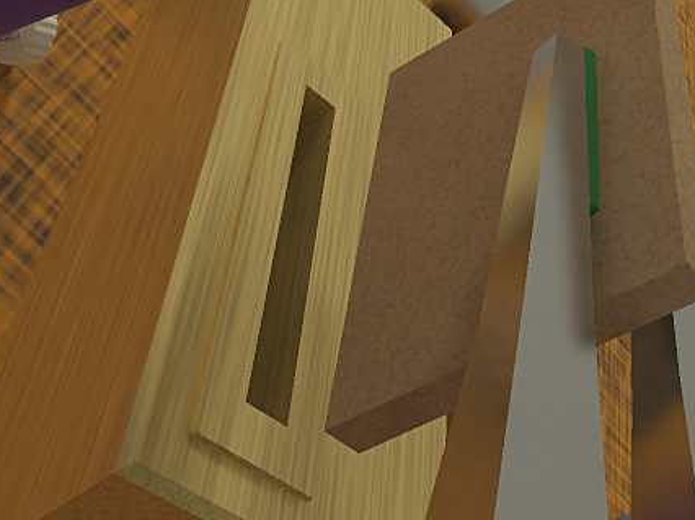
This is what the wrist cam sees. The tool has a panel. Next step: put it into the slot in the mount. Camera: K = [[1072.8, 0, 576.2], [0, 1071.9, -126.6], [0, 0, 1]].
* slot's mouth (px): (298, 229)
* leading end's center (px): (375, 233)
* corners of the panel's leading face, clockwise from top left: (389, 73), (413, 94), (357, 454), (322, 431)
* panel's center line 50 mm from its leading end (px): (675, 74)
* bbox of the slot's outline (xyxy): [245, 84, 335, 427]
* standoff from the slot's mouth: 16.9 mm
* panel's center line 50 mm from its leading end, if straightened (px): (666, 46)
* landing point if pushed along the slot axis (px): (288, 290)
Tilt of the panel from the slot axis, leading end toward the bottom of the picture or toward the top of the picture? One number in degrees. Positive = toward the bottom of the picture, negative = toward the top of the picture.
-4.0
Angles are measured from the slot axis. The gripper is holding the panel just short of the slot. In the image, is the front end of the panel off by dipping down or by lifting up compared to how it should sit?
up
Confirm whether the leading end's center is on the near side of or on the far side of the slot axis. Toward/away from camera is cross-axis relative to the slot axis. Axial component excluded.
near side
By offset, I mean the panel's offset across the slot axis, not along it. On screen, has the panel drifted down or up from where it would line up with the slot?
Down
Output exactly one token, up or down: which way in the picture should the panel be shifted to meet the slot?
up
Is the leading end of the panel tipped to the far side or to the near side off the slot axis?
far side
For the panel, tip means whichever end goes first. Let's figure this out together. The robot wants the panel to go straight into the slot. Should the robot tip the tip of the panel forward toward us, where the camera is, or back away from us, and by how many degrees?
Forward toward us, 3.5 degrees.
